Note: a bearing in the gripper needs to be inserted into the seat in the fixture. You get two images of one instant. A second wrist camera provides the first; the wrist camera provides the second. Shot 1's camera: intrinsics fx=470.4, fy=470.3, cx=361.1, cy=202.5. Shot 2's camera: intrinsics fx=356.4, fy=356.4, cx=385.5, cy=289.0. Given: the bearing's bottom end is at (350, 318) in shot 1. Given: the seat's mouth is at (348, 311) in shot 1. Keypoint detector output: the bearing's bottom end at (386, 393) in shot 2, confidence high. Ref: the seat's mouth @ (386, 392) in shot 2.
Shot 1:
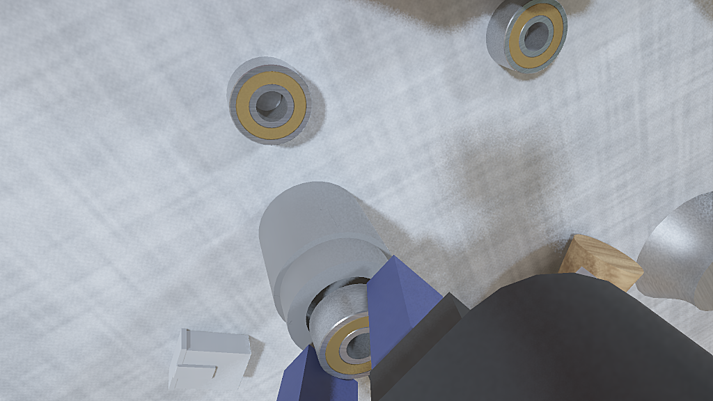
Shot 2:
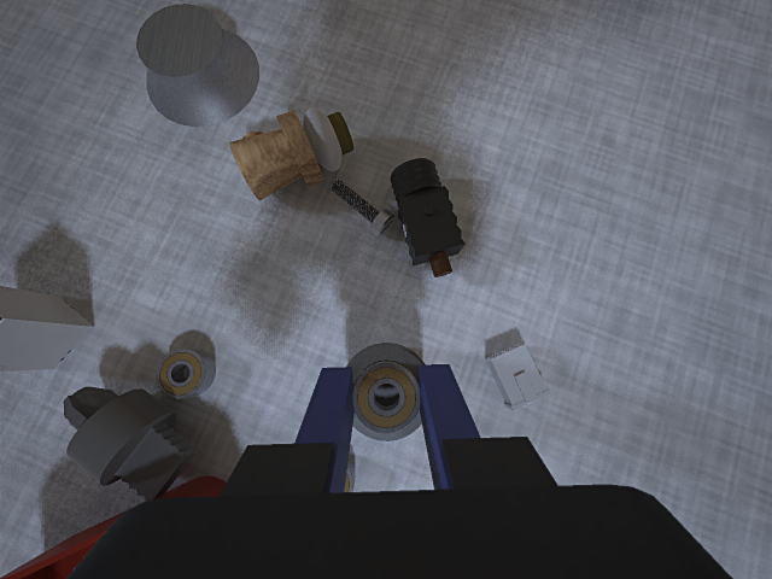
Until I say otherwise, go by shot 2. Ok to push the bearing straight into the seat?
Yes. It's lined up and straight, so slide it straight in.
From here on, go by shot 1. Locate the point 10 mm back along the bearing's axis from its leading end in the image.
(361, 342)
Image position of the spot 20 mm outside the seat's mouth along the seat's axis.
(369, 360)
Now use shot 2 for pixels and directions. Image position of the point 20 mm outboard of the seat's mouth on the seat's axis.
(386, 398)
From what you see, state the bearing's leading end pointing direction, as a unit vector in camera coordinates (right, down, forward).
[0.00, 0.18, 0.98]
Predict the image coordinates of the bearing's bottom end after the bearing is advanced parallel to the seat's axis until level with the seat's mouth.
(386, 392)
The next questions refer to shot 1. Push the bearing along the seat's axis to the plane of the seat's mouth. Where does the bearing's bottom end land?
(348, 311)
